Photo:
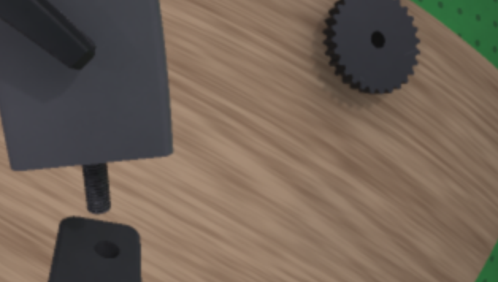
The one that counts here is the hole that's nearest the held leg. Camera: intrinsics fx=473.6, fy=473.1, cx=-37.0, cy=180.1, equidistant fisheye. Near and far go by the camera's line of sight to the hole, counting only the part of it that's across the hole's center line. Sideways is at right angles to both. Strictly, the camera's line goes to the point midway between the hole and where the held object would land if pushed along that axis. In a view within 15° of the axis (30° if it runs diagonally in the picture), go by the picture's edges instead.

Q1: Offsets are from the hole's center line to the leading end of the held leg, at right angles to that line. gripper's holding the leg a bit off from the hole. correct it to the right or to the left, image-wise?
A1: to the right
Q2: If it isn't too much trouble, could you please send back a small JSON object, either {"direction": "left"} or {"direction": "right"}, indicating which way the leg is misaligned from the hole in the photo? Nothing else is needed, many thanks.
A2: {"direction": "left"}
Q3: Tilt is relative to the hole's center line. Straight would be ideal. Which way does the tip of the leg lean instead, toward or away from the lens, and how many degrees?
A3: Toward the lens, 1.9°
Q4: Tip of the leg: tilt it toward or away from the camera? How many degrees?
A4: Away, 1.9°
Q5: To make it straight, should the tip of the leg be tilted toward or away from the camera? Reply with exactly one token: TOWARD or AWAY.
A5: AWAY
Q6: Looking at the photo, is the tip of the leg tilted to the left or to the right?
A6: To the right.
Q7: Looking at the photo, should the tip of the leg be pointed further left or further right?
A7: It should be pointed further left.
